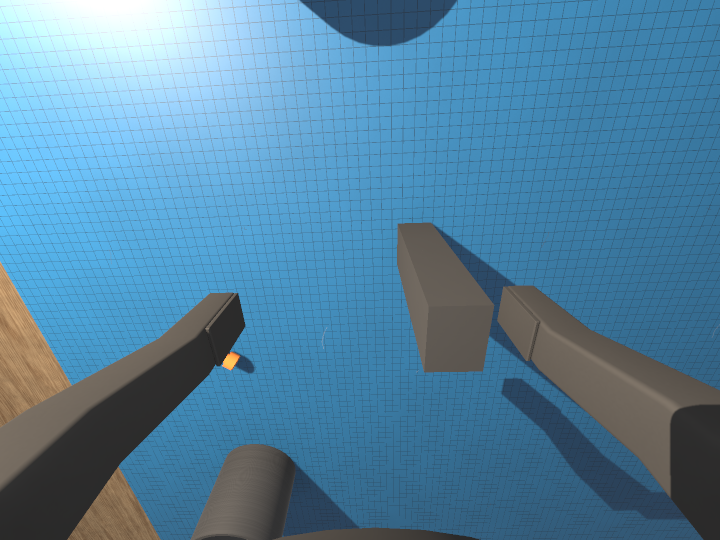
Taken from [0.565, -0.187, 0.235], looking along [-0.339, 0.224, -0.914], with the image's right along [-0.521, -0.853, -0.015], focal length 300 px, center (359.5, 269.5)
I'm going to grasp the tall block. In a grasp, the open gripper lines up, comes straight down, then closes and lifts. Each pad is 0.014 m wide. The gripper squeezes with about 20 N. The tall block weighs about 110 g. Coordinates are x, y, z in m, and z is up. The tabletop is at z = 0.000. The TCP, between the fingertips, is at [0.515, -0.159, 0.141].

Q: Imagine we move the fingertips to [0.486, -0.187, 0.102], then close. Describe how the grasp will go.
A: It's held firmly, and lifts cleanly.

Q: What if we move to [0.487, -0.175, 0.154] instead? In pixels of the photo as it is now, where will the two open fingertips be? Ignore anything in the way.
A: [315, 368] and [589, 364]

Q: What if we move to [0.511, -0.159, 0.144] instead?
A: [245, 321] and [507, 316]
